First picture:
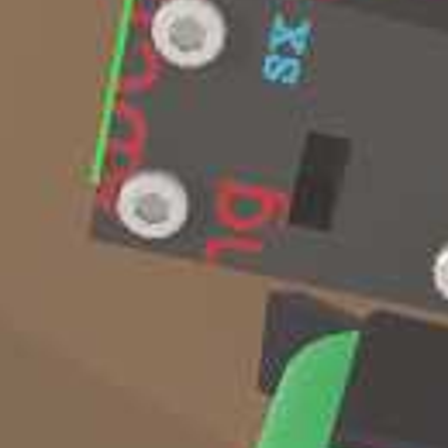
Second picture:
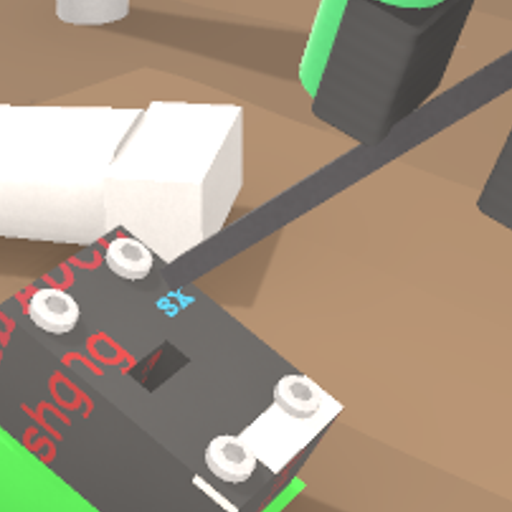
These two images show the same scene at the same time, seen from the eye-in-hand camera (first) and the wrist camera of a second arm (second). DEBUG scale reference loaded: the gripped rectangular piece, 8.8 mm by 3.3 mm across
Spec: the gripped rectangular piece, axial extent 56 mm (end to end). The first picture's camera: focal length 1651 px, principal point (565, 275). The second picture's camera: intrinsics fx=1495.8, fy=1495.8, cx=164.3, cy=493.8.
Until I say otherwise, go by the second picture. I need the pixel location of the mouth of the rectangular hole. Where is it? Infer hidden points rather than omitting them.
(158, 366)
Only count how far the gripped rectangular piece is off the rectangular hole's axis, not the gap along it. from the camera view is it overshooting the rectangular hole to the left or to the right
to the left
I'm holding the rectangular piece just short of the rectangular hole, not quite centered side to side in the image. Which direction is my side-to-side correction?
Rightward.
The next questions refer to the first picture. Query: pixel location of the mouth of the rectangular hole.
(319, 182)
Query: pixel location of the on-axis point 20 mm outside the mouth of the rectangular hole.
(315, 269)
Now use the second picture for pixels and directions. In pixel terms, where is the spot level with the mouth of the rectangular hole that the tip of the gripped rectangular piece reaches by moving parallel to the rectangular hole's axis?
(120, 381)
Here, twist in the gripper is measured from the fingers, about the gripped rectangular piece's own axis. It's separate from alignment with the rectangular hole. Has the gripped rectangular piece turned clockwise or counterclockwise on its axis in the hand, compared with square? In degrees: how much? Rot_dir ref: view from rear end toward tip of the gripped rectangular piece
Counterclockwise, 7°
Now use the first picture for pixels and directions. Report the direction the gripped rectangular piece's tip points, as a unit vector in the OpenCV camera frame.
[-0.56, -0.19, 0.81]
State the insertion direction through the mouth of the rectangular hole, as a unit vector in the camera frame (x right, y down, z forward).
[-0.11, -0.43, 0.90]
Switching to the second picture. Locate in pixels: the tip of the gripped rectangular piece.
(178, 272)
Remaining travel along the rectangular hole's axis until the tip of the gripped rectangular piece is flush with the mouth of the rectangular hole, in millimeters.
21 mm
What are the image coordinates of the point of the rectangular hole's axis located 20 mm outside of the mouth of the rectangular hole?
(214, 263)
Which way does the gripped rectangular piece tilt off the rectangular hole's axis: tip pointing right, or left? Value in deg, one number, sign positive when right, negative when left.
-28
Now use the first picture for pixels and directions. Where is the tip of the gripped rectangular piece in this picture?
(279, 340)
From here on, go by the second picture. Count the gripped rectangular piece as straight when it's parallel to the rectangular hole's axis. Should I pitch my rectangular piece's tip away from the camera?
Yes.
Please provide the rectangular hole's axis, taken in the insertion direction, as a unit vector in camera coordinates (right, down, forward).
[-0.36, 0.58, 0.73]
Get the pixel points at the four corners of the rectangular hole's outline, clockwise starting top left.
(125, 372), (166, 340), (191, 360), (150, 393)
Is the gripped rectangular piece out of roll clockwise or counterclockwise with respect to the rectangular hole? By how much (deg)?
Counterclockwise, 2°
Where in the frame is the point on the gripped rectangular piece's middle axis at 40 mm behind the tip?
(461, 99)
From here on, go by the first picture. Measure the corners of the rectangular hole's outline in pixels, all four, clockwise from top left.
(308, 130), (353, 141), (330, 232), (285, 223)
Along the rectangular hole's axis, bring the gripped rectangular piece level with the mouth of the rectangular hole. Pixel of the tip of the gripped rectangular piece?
(288, 242)
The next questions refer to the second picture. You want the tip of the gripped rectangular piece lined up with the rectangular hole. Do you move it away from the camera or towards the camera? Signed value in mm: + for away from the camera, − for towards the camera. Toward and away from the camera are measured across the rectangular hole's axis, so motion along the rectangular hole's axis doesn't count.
+6
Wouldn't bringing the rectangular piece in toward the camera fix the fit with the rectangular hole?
No
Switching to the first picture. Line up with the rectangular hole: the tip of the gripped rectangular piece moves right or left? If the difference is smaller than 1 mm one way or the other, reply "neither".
Right
